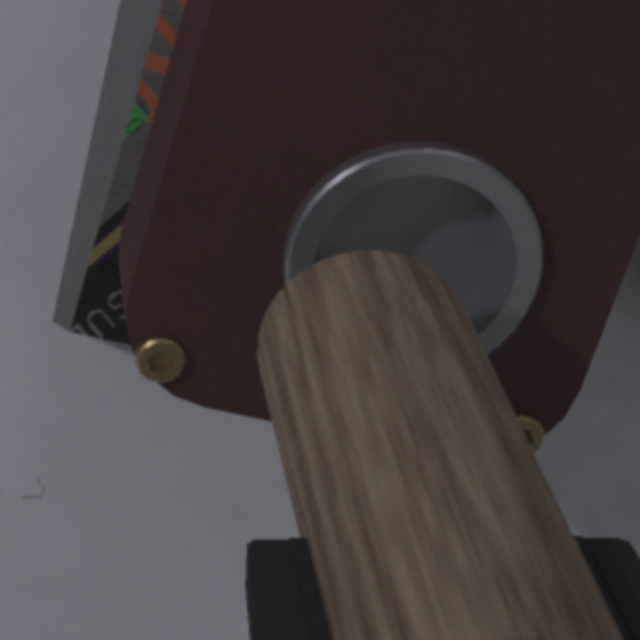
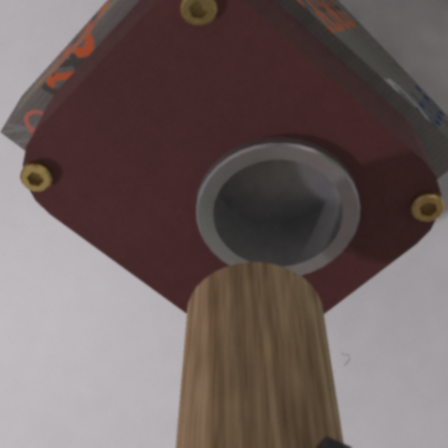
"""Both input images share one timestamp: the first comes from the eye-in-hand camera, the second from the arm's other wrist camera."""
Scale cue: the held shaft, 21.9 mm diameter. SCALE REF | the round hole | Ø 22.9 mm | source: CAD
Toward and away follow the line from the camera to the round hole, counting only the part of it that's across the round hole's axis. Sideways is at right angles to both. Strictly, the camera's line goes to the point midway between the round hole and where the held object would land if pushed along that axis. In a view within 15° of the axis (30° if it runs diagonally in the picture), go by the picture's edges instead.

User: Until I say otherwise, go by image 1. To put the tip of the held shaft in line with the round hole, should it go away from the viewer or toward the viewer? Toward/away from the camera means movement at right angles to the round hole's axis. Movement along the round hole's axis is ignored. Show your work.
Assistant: Image 1: tip at [363, 346], round hole at [414, 268]
Image 2: tip at [254, 316], round hole at [277, 215]
Let g be the gap along the axis, d the offset away from image 1's camera, and s the offset to the right in image 1
s ≈ -8.2 mm
In image 1 it looks 5.2 mm out along the axis: 0.49 g + 0.87 d + 0.03 s = 5.2
In image 2 it looks -5.1 mm across the axis (right is positive): 0.98 d + 0.21 s = -5.1
Solving: g = 17.2 mm, d = -3.4 mm
Answer: away

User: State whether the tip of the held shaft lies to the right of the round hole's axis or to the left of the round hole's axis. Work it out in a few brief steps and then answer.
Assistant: Tip at [363, 346], round hole at [414, 268]
Gap along the axis ≈ 17.3 mm
Pushed straight in, it lands at [335, 269]
Its miss has a component of 73.3 px to the left
Scale that way ≈ 8.99 px/mm
Offset = 73.3 / 8.99 = 8.2 mm
Answer: left

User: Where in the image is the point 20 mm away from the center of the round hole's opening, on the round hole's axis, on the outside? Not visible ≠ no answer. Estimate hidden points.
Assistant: [455, 359]

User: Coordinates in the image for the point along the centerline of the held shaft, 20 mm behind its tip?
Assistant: [402, 455]

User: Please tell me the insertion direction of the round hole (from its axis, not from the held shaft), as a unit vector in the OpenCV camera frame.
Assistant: [-0.01, -0.31, 0.95]

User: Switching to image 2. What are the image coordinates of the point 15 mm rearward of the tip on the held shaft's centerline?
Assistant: [257, 390]

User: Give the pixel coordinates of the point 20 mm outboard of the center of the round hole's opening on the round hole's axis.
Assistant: [284, 291]

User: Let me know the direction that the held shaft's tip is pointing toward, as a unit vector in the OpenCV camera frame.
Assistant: [0.05, -0.42, 0.90]

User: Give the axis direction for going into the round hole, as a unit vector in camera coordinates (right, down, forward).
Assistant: [0.05, -0.42, 0.90]

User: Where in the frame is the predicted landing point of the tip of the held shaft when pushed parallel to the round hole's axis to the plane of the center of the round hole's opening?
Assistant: [252, 250]
